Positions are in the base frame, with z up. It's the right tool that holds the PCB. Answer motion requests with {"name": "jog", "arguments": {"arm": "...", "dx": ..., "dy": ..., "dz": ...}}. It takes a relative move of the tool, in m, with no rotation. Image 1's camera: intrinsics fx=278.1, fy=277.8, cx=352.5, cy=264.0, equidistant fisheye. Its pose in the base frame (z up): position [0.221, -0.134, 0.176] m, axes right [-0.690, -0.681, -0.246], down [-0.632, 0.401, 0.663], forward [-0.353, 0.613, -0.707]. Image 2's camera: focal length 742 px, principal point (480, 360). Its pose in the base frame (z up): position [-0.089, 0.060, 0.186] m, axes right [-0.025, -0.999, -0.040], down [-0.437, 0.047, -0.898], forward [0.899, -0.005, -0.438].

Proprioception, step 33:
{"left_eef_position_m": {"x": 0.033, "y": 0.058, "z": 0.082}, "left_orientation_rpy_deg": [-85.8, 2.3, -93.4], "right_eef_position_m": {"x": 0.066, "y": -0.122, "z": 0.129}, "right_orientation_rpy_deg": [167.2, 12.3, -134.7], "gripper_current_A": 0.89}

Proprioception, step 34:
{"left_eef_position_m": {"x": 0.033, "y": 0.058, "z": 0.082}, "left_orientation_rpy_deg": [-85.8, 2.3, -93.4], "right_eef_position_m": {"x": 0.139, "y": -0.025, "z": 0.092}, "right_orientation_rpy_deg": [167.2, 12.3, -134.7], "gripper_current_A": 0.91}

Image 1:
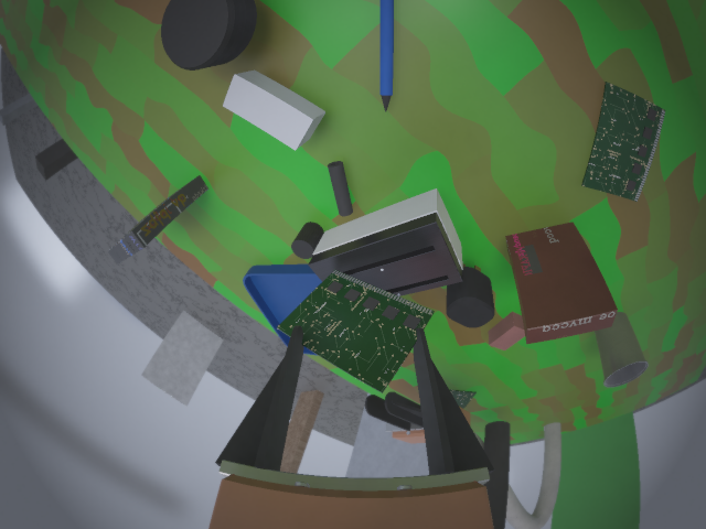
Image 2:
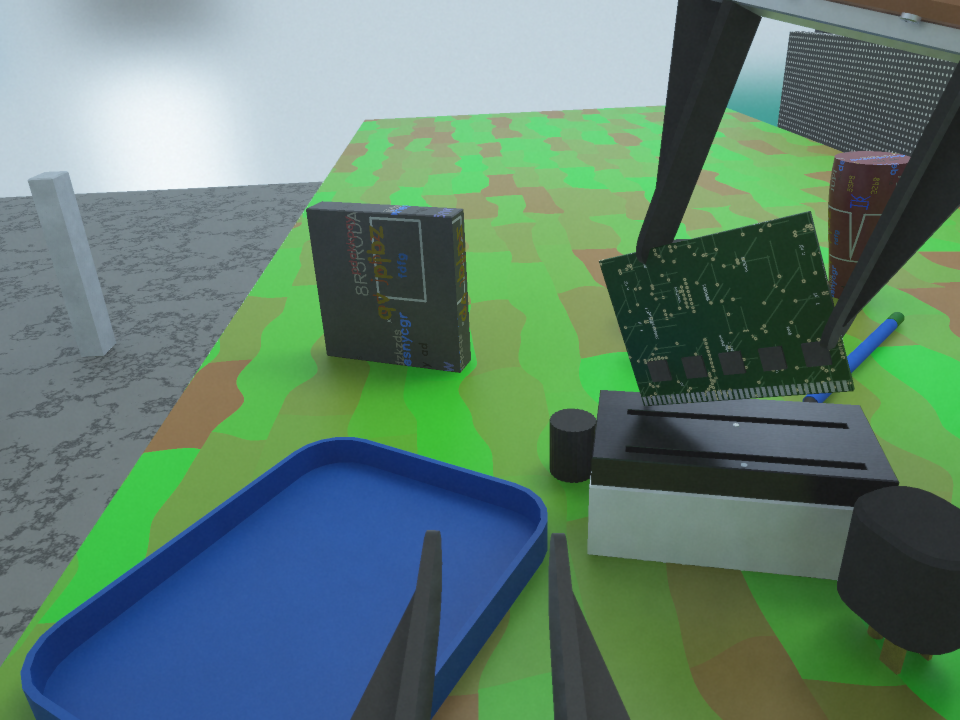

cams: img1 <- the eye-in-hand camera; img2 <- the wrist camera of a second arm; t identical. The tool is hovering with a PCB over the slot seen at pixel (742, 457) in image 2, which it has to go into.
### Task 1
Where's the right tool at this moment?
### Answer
{"x": 0.139, "y": -0.025, "z": 0.092}

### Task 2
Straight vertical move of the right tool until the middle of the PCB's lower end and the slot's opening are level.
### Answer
{"name": "jog", "arguments": {"arm": "right", "dx": 0.000, "dy": 0.000, "dz": -0.014}}

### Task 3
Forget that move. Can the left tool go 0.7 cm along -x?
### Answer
{"name": "jog", "arguments": {"arm": "left", "dx": -0.007, "dy": 0.000, "dz": 0.000}}
